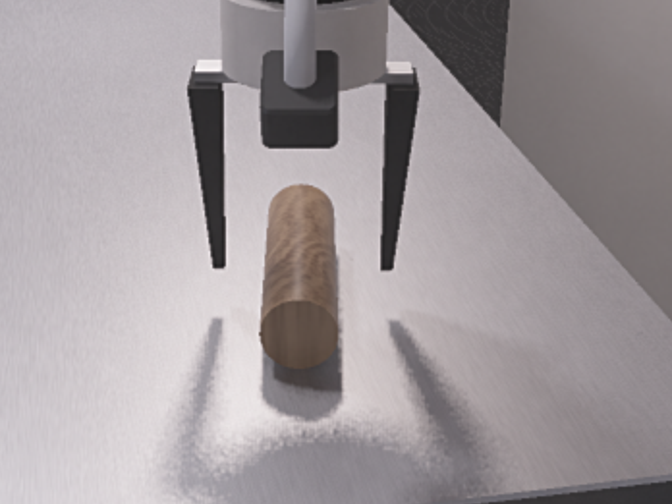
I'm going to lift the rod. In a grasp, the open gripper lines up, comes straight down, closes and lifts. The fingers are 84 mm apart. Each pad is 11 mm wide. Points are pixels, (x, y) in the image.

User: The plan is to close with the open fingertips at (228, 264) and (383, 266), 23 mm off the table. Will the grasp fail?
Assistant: No.
